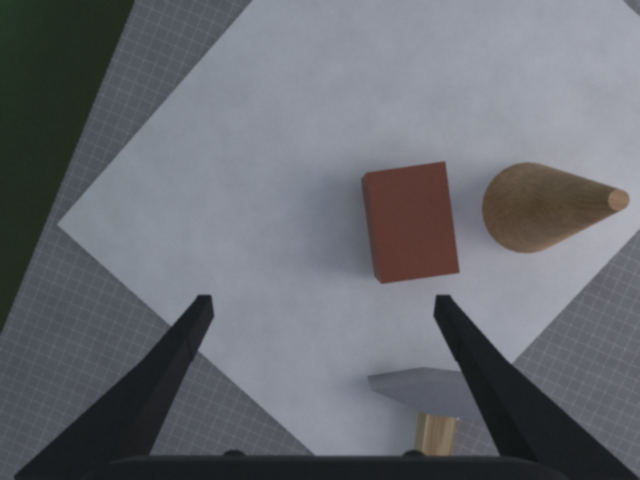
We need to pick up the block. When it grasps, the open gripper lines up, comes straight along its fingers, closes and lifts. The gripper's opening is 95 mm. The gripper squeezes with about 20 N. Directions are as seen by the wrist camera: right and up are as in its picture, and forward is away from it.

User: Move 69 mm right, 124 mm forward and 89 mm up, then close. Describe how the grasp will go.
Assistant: A finger catches its edge, and pushes it aside.

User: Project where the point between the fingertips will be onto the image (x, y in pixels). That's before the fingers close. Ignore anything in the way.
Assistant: (411, 161)

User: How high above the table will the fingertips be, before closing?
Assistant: 33 mm
